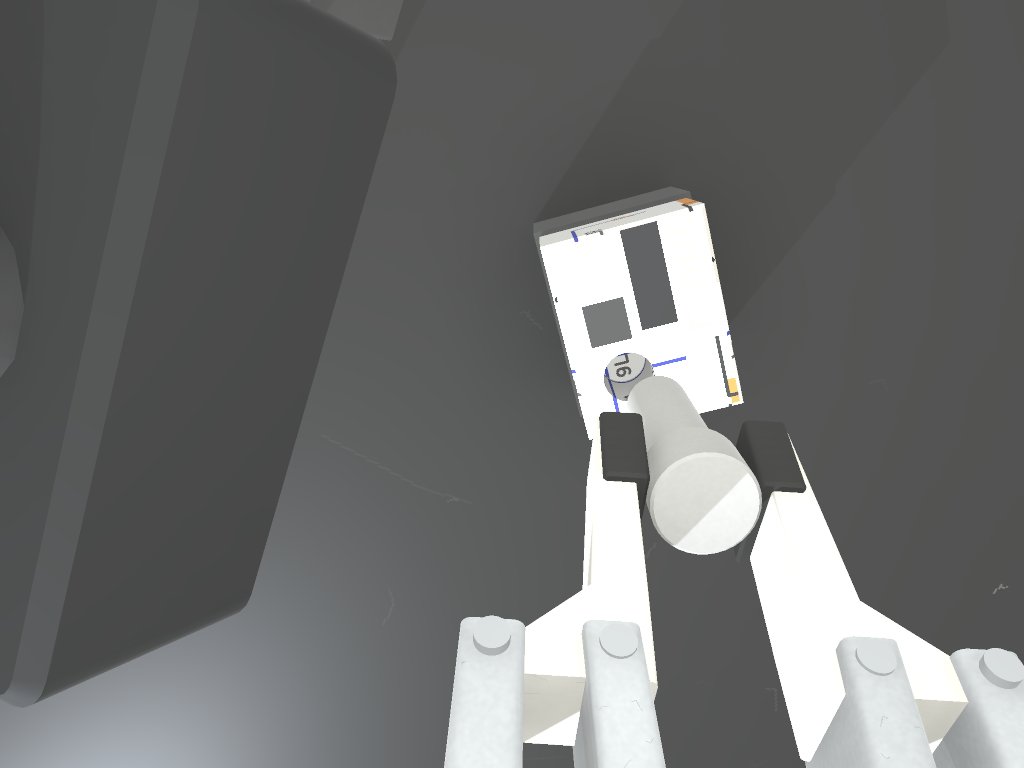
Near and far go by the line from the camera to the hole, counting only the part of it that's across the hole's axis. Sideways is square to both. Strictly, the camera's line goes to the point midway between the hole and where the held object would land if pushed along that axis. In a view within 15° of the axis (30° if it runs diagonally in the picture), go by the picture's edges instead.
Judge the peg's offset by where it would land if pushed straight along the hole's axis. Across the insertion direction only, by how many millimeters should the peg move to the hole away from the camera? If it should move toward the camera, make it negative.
+3.4 mm
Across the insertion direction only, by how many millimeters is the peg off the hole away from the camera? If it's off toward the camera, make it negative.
-3.4 mm
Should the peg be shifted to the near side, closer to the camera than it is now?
No
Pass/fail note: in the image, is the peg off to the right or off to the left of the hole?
Off to the right
